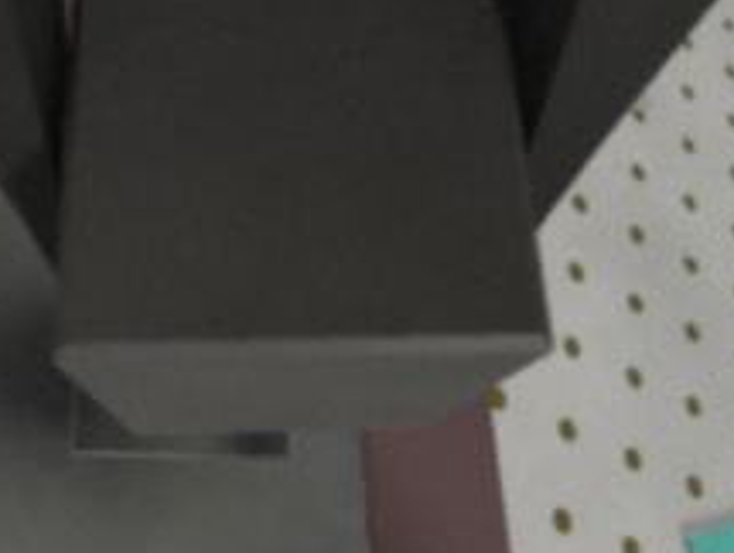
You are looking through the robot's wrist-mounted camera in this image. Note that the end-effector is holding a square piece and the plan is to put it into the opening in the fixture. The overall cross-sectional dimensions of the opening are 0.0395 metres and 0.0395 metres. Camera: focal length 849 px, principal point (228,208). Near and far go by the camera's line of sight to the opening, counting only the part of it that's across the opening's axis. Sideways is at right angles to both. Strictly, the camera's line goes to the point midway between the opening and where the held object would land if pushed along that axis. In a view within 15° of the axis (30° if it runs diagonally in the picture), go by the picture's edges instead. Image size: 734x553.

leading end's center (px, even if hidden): (272,295)
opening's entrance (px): (189,337)
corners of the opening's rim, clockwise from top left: (86,219), (281,247), (291,455), (76,449)
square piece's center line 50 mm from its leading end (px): (289,153)
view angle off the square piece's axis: 15.0°
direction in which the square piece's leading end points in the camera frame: [0.02, 0.35, 0.93]
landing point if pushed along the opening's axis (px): (186,342)
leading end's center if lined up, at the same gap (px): (276,290)
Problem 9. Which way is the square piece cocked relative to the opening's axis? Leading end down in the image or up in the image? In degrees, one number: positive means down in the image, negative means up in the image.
+12.3
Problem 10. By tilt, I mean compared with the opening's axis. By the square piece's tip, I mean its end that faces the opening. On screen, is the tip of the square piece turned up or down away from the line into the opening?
down
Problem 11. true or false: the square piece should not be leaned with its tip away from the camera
true
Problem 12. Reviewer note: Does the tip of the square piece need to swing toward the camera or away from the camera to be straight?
The tip needs to swing 24.1° toward the camera.
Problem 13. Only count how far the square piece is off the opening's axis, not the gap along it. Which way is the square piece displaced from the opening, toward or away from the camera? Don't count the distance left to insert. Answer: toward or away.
toward
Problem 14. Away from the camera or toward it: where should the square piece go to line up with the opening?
Away from it
